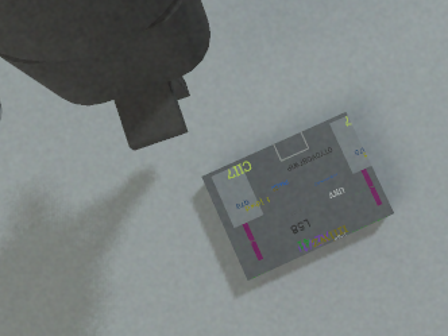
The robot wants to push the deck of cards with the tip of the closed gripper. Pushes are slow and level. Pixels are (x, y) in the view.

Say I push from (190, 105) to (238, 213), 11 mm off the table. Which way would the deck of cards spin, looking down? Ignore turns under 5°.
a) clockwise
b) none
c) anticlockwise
c
